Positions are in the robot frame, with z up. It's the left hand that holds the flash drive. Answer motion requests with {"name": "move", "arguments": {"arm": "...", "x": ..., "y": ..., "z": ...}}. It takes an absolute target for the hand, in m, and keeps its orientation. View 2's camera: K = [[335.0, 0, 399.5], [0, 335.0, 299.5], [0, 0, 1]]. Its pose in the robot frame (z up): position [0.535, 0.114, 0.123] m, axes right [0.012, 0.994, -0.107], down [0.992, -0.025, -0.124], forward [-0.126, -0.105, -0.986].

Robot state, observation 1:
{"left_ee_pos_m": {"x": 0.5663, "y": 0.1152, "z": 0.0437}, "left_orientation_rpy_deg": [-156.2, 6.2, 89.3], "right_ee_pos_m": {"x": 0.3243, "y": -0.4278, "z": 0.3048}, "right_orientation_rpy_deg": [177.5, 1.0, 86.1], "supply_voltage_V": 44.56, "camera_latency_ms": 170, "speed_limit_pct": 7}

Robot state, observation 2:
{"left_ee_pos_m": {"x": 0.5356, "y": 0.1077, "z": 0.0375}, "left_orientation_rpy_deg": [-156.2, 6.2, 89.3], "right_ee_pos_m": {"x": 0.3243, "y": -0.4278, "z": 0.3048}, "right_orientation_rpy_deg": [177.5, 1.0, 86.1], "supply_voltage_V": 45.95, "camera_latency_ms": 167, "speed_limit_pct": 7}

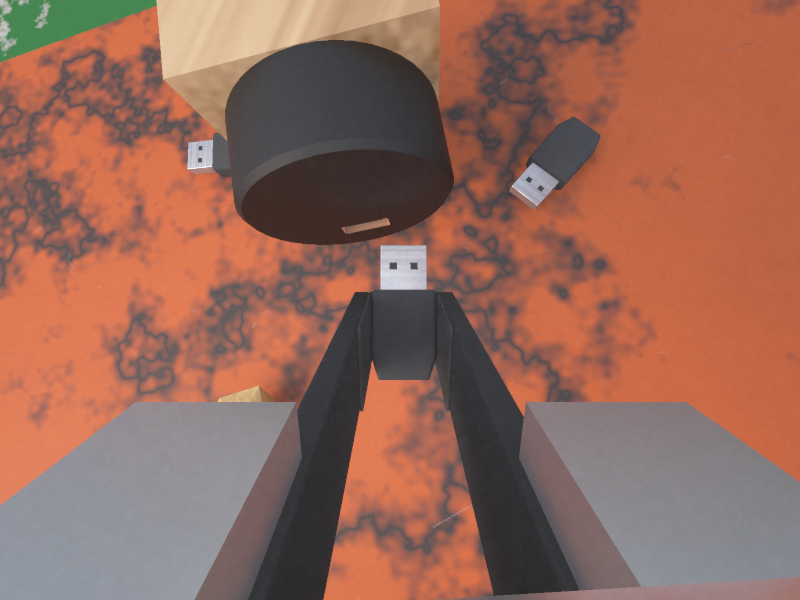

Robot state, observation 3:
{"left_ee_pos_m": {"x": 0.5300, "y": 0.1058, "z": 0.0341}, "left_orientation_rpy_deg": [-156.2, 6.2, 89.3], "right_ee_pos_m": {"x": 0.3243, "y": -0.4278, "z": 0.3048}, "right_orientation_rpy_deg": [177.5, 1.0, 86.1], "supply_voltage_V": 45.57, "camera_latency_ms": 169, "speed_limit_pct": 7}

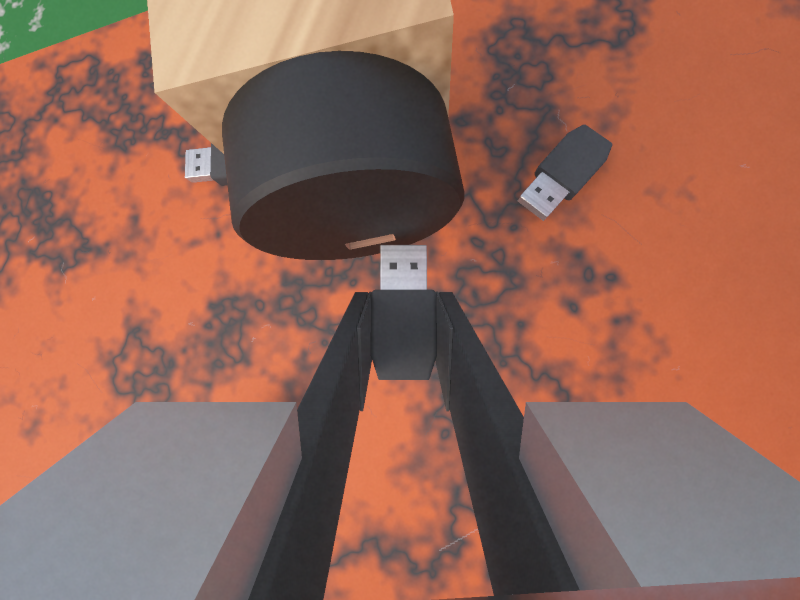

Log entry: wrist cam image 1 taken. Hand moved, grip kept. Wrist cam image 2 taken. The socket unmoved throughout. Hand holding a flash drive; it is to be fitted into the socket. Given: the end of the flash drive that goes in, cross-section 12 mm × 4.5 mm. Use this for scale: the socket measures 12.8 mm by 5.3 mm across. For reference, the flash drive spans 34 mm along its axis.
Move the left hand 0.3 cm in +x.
{"name": "move", "arguments": {"arm": "left", "x": 0.5330, "y": 0.1058, "z": 0.0341}}
